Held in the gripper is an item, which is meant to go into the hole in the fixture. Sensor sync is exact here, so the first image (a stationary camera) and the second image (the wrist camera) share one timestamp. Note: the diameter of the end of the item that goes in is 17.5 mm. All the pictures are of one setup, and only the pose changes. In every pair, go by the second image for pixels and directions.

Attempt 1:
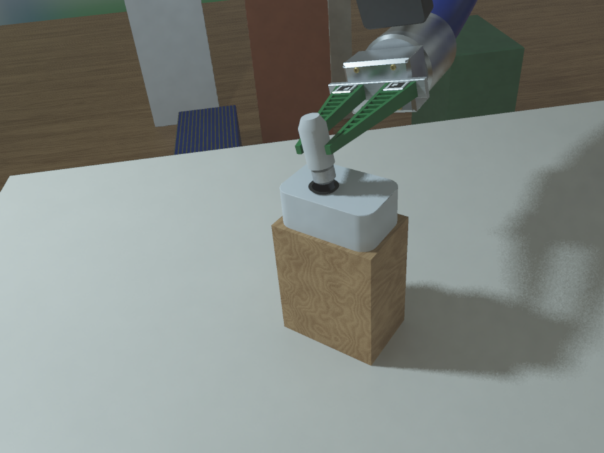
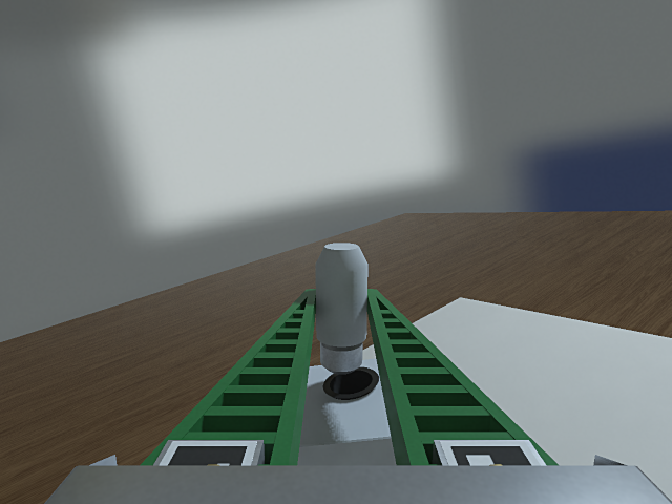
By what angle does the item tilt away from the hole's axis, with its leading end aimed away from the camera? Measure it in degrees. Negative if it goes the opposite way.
1.0
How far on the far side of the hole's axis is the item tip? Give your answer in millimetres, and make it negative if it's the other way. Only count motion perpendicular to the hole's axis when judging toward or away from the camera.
2.4

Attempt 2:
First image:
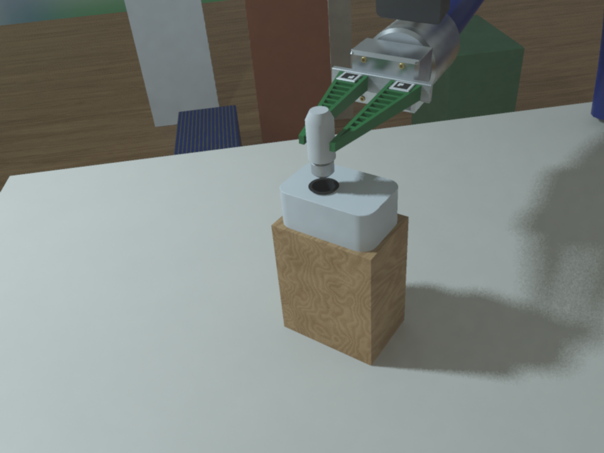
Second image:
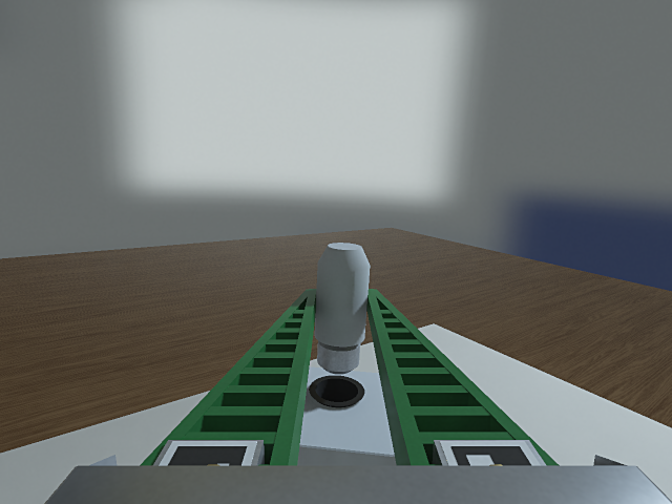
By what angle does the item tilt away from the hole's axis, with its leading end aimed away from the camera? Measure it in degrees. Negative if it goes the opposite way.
-0.1
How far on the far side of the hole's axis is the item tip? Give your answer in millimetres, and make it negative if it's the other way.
0.2

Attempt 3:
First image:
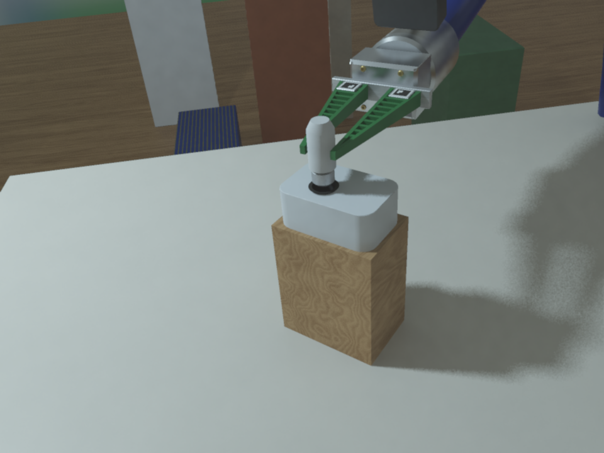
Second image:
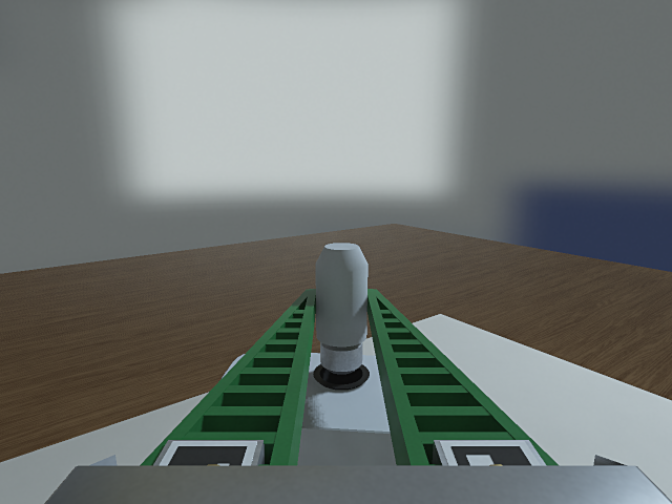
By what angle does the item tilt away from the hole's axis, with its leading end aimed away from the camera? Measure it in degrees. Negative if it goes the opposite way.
0.0
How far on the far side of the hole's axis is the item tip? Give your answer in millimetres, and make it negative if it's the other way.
0.0

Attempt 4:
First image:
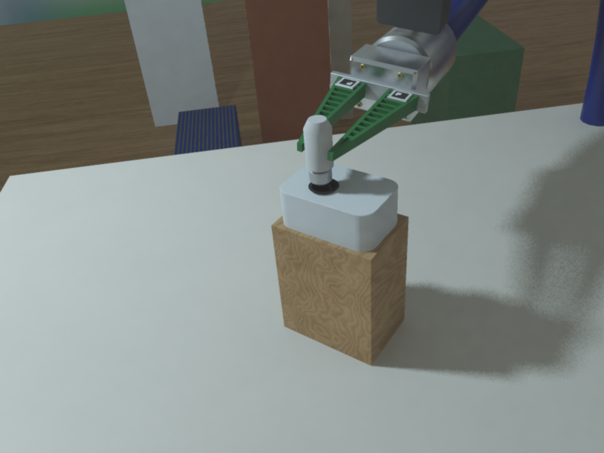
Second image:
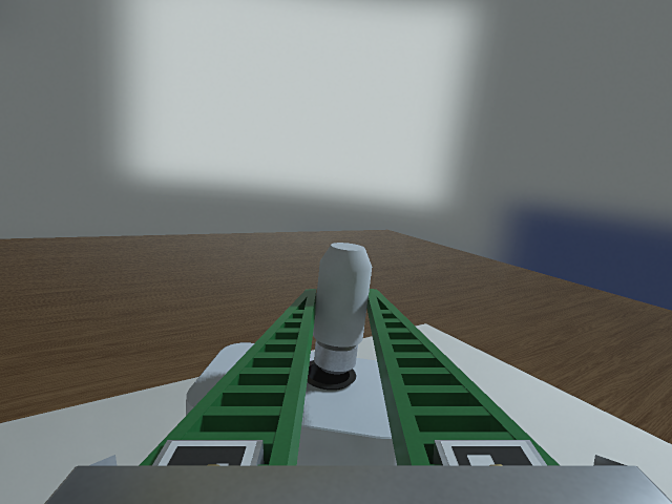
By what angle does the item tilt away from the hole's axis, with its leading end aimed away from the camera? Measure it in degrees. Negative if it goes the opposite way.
0.0

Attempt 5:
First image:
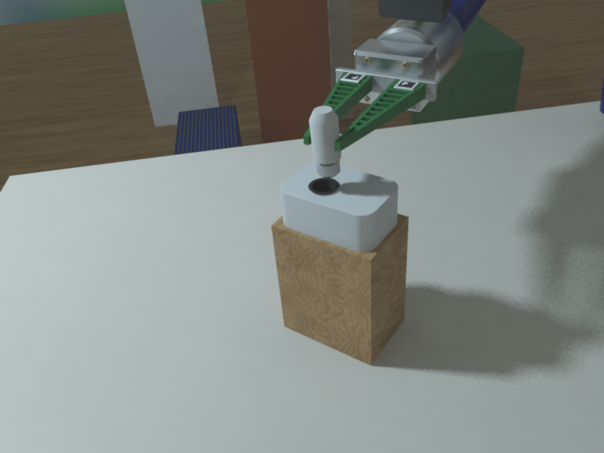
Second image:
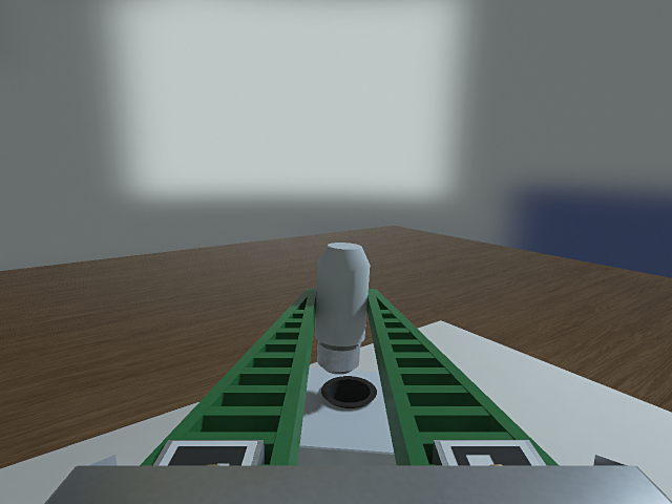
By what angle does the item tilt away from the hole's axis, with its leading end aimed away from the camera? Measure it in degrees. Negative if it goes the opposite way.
-0.9
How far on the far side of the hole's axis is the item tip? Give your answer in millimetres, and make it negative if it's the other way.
-0.7
